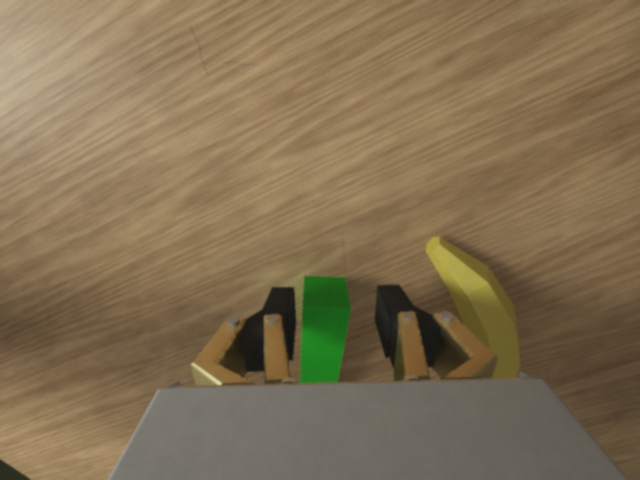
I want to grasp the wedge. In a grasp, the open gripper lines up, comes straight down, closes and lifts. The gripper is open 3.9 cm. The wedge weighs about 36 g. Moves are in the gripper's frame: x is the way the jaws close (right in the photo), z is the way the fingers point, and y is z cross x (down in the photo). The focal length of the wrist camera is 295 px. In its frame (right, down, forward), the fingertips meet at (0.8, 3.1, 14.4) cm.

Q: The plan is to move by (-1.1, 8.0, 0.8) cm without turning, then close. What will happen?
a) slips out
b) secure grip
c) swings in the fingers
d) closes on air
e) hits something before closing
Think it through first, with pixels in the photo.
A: Open fingertips: (284, 402) and (347, 400)
Their height above the table: 1.8 cm
Way in: clear.
Between the pads: nothing. They close 0.5 cm short of it.
Answer: d
